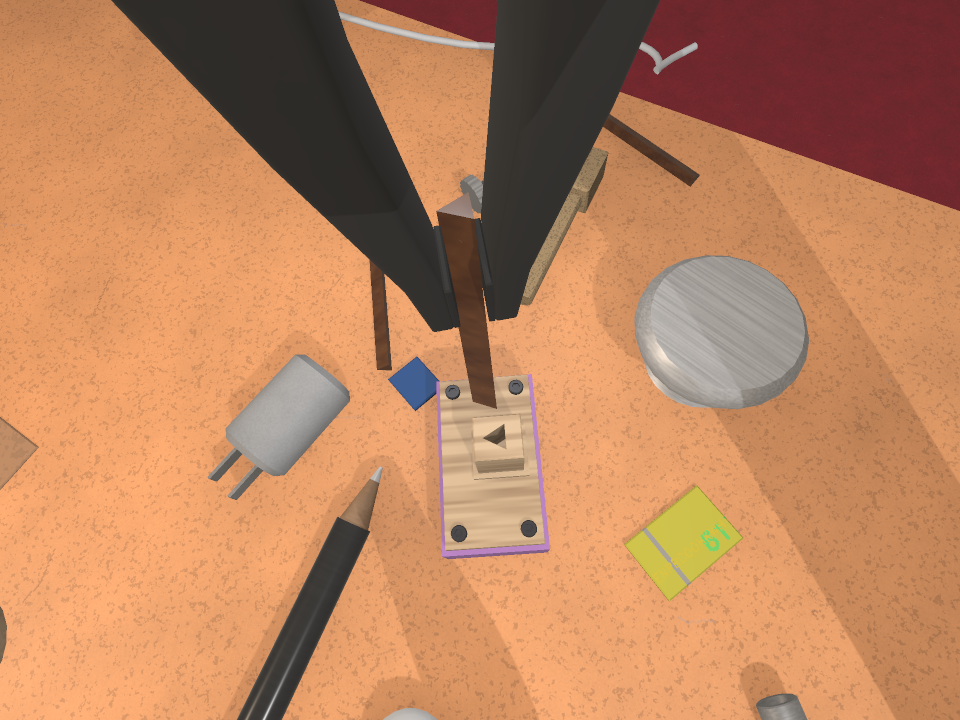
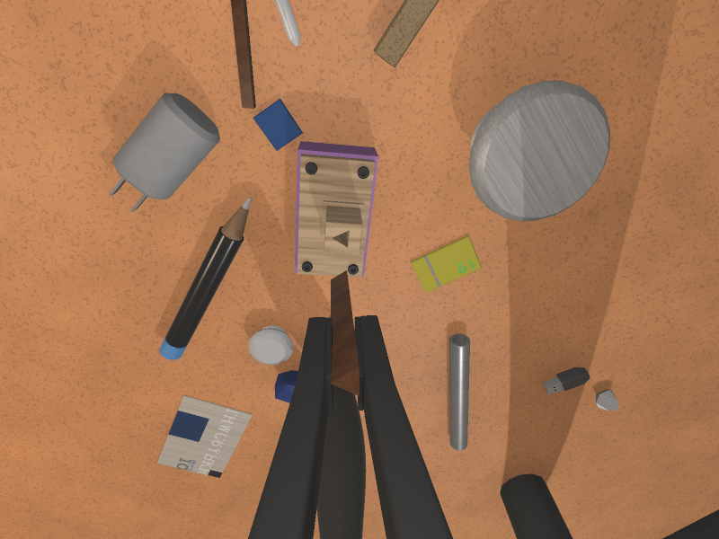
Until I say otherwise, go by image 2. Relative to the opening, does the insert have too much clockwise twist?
No.

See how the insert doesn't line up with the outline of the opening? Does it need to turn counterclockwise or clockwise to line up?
clockwise

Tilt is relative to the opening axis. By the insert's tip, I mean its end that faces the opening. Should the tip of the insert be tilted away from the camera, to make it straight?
No

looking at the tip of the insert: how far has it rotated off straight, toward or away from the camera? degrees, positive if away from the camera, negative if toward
+11.4°

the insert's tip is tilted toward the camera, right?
no

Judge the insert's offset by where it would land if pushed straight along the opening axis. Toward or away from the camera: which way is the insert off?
Toward the camera

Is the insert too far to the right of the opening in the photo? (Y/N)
N

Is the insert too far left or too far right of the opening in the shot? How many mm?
Left, 1.5 mm

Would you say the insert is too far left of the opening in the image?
Yes
